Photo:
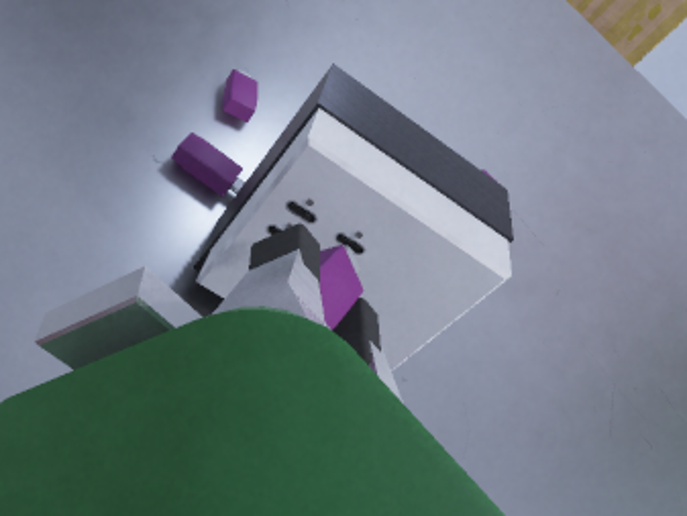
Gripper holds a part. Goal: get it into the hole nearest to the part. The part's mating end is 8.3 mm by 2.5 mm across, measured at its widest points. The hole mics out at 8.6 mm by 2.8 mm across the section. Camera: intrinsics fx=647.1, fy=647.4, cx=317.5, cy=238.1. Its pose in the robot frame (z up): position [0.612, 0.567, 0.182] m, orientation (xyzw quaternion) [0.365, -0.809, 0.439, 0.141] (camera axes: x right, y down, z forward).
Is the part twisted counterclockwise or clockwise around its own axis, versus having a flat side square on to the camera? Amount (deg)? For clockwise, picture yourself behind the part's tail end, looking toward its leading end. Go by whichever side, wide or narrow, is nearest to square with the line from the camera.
clockwise, 27°

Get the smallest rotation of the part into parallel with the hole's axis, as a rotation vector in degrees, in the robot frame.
[0, 0, 19]

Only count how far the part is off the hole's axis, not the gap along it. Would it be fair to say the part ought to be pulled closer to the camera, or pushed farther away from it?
pushed

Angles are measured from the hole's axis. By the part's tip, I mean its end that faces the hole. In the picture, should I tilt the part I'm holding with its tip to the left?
Yes

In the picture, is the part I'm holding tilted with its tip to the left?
No

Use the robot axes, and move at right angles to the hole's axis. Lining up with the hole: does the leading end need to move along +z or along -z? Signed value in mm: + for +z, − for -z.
-2.8

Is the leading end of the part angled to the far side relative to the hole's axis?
yes

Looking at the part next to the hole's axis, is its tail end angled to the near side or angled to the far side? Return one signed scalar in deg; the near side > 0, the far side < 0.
9

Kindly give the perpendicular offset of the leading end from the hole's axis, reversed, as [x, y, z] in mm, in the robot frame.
[0.1, 0.0, -2.8]

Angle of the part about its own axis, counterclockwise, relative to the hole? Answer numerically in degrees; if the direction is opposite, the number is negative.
-26

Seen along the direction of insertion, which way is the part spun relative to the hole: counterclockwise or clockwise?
It's spun clockwise.

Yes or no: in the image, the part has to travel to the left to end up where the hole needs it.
Yes

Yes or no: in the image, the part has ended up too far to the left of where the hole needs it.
No
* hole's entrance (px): (349, 244)
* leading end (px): (351, 259)
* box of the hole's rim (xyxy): [336, 234, 363, 253]
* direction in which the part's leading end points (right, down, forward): [0.43, -0.39, 0.82]
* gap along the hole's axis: 9.5 mm
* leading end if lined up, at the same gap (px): (345, 265)
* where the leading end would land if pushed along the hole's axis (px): (356, 237)
